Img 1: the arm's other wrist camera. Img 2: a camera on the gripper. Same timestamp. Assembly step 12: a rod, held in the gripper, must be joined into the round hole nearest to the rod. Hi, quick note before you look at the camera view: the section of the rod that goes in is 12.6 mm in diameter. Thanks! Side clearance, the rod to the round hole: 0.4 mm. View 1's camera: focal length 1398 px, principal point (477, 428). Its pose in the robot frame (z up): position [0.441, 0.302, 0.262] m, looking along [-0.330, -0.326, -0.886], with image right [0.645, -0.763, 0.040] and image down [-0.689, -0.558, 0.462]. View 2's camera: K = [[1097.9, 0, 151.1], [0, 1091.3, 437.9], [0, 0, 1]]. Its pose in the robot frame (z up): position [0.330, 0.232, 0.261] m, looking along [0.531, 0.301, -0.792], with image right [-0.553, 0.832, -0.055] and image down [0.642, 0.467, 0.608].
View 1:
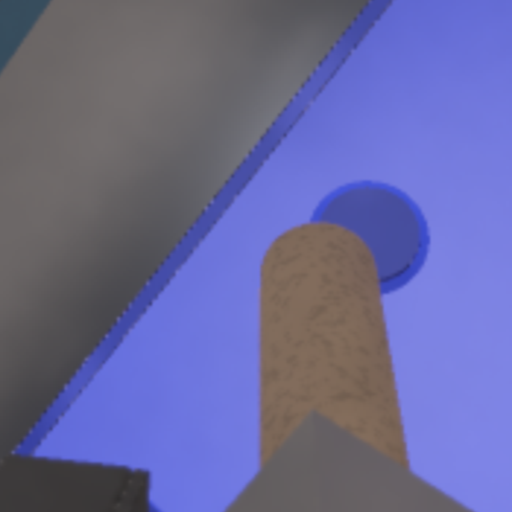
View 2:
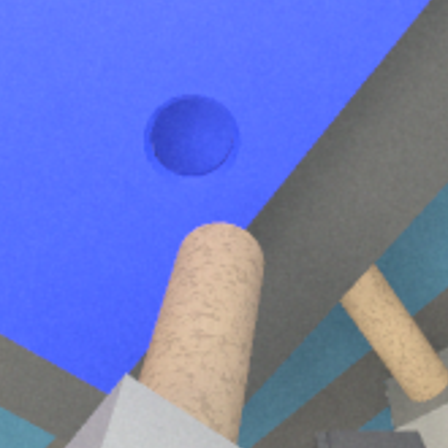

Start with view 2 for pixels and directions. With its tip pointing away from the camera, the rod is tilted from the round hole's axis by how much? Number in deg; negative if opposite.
2
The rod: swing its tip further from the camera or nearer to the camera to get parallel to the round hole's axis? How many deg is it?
Nearer, 2°
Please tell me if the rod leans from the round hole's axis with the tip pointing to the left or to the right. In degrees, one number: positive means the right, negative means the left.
6
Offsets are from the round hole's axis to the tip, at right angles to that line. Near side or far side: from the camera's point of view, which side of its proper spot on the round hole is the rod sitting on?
Far side
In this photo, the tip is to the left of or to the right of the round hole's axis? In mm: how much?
Right, 5 mm
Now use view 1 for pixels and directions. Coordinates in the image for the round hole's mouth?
(368, 239)
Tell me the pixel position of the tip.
(318, 276)
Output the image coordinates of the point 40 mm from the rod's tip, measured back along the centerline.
(334, 474)
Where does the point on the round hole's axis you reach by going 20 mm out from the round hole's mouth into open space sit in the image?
(363, 298)
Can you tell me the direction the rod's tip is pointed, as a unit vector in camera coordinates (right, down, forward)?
[-0.13, -0.51, 0.85]
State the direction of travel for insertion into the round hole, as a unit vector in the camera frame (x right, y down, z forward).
[-0.04, -0.46, 0.89]
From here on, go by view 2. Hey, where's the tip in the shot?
(220, 263)
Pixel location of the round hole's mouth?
(191, 141)
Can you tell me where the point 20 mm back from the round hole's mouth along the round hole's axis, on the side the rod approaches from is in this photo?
(188, 194)
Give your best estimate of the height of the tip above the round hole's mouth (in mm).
30 mm
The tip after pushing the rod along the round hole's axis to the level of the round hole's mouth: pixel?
(221, 177)
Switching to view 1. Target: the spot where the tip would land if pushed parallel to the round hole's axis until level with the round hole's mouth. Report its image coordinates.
(332, 191)
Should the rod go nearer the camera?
No
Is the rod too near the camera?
Yes
